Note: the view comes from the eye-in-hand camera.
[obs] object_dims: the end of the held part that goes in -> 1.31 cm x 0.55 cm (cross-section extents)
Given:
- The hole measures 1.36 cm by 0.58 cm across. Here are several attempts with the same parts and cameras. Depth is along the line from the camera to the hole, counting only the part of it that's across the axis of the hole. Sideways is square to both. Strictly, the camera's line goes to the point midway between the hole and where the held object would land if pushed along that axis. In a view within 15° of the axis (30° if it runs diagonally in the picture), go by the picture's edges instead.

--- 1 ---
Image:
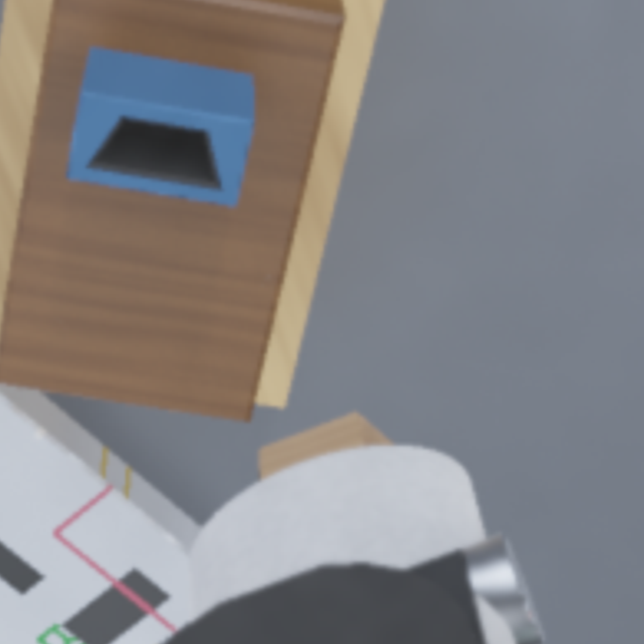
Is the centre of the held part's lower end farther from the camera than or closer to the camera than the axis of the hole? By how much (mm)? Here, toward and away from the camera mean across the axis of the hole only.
farther, 4 mm
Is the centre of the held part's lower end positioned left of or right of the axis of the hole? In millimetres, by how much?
right, 15 mm
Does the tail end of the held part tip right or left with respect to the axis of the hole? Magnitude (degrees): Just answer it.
0°
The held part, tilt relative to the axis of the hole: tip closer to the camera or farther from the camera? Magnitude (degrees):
farther, 3°
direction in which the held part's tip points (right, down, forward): [-0.04, -0.31, 0.95]

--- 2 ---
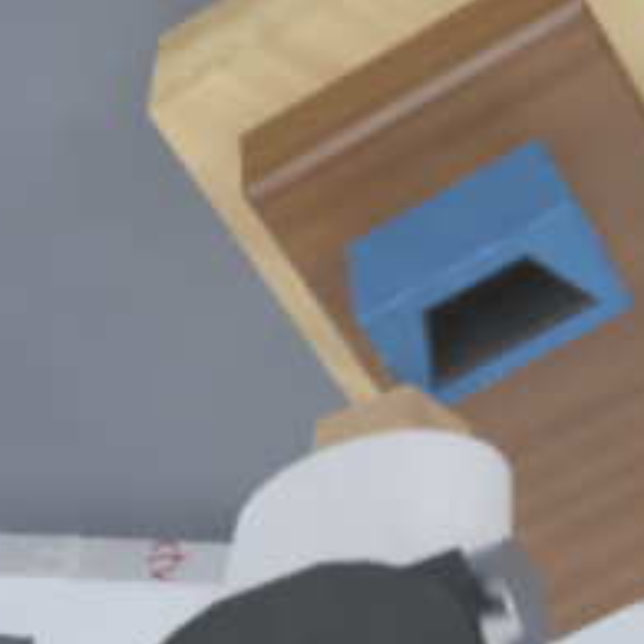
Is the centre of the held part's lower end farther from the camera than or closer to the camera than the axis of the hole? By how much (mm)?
farther, 7 mm
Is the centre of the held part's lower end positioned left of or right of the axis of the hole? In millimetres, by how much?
left, 11 mm
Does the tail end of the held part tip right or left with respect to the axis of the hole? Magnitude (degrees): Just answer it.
left, 11°
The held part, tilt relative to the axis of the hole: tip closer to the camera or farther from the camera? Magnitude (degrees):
closer, 4°
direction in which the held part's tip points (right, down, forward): [0.15, -0.42, 0.90]

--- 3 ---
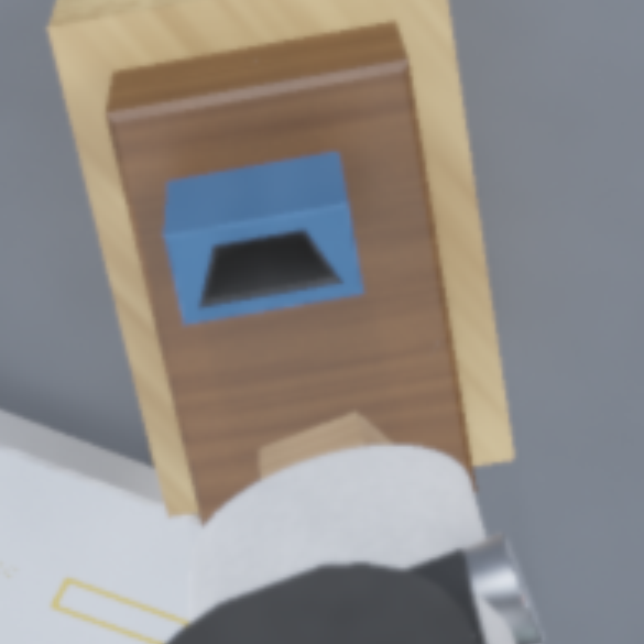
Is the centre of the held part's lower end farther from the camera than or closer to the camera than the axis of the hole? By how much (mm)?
closer, 1 mm
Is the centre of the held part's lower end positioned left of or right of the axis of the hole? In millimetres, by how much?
right, 4 mm
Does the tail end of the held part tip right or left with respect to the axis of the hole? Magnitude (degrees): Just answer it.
0°
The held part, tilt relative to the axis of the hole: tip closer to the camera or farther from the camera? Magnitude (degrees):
farther, 2°
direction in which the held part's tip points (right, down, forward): [-0.04, -0.31, 0.95]

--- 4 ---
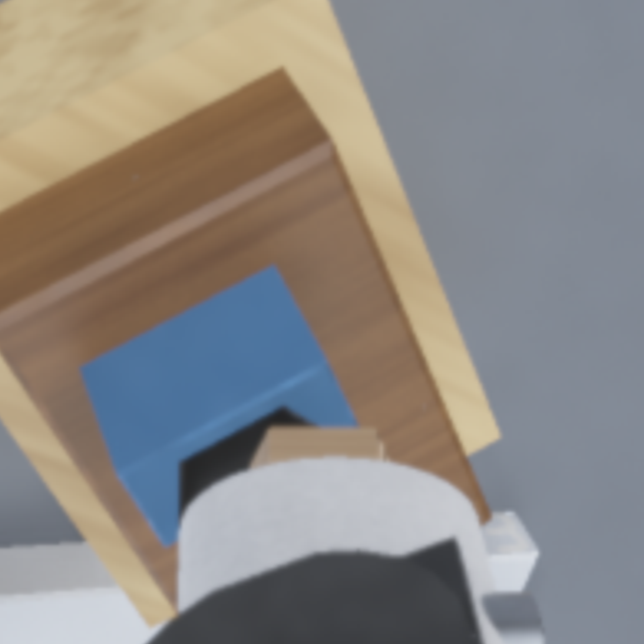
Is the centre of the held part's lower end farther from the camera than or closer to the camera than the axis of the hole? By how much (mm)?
0 mm
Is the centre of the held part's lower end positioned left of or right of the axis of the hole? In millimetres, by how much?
right, 6 mm
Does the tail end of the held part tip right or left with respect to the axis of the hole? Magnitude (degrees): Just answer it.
left, 12°
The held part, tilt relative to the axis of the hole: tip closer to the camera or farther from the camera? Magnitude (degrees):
farther, 17°
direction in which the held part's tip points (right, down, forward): [-0.04, -0.31, 0.95]

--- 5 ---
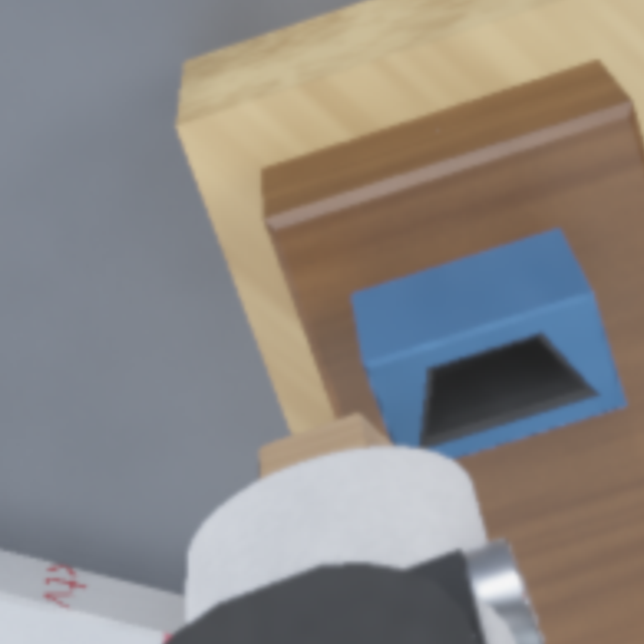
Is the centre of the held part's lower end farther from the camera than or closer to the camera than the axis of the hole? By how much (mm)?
farther, 3 mm
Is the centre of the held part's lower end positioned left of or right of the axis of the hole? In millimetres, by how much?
left, 15 mm
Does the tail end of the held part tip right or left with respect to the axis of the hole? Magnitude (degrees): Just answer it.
0°
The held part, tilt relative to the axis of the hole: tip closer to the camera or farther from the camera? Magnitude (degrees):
closer, 3°
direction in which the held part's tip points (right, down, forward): [-0.04, -0.31, 0.95]

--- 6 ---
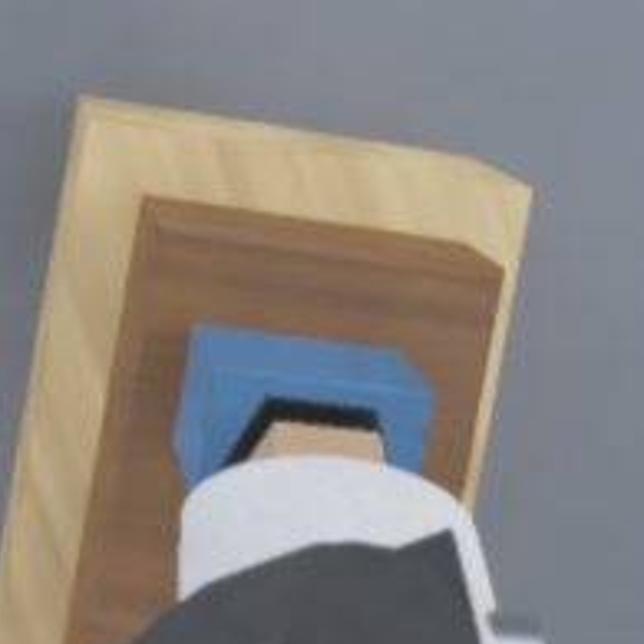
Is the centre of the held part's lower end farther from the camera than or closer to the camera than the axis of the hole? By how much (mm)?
0 mm
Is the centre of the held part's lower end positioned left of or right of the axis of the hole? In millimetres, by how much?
0 mm
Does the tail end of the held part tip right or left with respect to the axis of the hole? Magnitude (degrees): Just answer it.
left, 13°
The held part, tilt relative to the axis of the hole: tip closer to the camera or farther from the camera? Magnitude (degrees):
closer, 9°
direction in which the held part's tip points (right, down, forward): [-0.04, -0.31, 0.95]

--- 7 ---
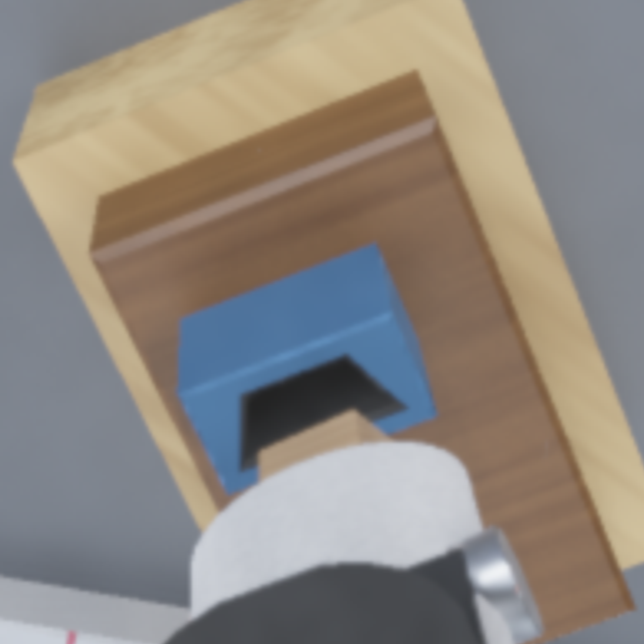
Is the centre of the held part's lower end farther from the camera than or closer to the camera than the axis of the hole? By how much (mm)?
farther, 2 mm
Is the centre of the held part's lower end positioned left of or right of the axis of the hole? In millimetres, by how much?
right, 1 mm
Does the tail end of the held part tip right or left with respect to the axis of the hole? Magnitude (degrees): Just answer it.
0°
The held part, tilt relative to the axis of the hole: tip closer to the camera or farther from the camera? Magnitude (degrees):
0°
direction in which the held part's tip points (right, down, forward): [-0.04, -0.31, 0.95]
